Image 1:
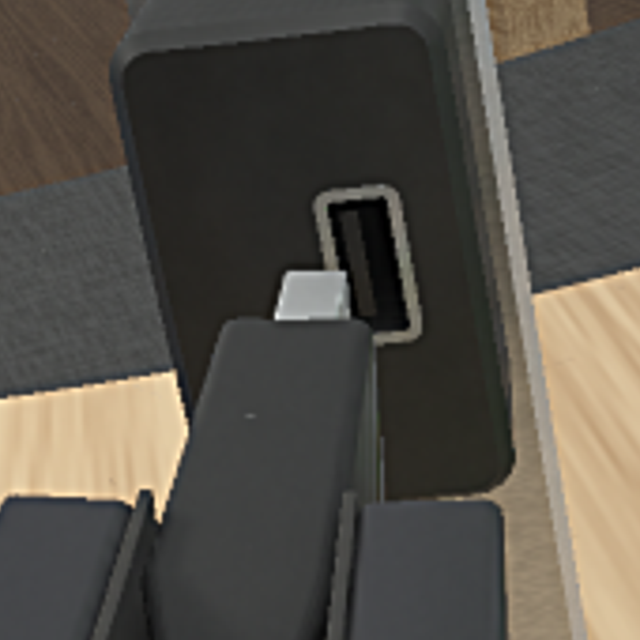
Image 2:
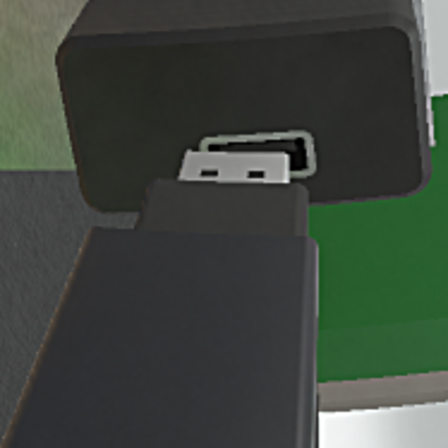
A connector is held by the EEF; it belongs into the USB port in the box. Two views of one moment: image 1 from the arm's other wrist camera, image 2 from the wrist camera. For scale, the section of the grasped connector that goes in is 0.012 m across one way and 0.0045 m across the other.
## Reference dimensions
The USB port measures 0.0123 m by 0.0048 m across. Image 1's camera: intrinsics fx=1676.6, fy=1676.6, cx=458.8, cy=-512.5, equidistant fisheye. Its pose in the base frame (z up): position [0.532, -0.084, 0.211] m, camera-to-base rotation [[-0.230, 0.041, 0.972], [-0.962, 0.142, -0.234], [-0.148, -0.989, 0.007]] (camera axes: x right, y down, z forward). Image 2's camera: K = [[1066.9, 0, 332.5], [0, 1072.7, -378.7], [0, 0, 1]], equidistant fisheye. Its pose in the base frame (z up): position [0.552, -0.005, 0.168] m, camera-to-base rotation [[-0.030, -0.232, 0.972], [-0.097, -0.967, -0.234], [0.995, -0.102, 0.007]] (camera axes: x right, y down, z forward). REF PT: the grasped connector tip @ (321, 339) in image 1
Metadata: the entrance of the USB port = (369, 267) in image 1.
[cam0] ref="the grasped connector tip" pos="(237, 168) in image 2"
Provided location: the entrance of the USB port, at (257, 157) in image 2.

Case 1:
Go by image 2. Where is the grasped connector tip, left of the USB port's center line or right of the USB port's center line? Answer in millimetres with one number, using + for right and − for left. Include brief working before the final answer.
Tip at (237, 168), USB port at (257, 157)
Gap along the axis ≈ 8.7 mm
Pushed straight in, it lands at (242, 135)
Its miss has a component of 18.4 px left
Scale that way ≈ 8.0 px/mm
Offset = 18.4 / 8.0 = 2.3 mm
Final answer: -2.3
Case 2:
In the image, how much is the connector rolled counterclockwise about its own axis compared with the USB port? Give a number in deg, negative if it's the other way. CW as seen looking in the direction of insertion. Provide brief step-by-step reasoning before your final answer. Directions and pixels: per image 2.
Across its tip, its midline runs from (186, 166) to (288, 169)
Matched to the USB port, that would run from (186, 170) to (288, 164)
So it's rolled about 6° clockwise
Final answer: -6
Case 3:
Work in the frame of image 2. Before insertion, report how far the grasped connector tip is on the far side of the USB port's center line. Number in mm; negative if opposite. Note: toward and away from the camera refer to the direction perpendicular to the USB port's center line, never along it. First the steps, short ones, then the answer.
Image 2: tip at (237, 168), USB port at (257, 157)
Image 1: tip at (321, 339), USB port at (369, 267)
Let g be the gap along the axis, d the offset away from image 2's camera, and s the offset to the right in image 2
s ≈ -2.3 mm
In image 2 it looks 1.6 mm out along the axis: 0.48 g + 0.88 d + 0.01 s = 1.6
In image 1 it looks -2.8 mm across the axis (right is positive): 1.0 d - 0.02 s = -2.8
Solving: g = 8.6 mm, d = -2.8 mm
Final answer: -2.8
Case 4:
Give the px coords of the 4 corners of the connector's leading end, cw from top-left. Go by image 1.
(285, 270), (346, 269), (357, 405), (298, 405)
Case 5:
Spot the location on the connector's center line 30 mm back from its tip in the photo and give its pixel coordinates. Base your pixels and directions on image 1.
(276, 569)
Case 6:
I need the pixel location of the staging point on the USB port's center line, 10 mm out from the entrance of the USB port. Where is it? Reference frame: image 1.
(362, 325)
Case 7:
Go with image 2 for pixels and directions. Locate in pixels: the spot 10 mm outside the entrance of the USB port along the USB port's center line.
(253, 196)
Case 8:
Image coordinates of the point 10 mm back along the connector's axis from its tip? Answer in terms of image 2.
(230, 209)
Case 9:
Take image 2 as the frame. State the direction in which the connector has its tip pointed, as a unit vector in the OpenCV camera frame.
[-0.01, 0.02, 1.00]
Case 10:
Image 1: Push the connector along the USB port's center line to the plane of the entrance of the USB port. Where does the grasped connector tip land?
(330, 288)
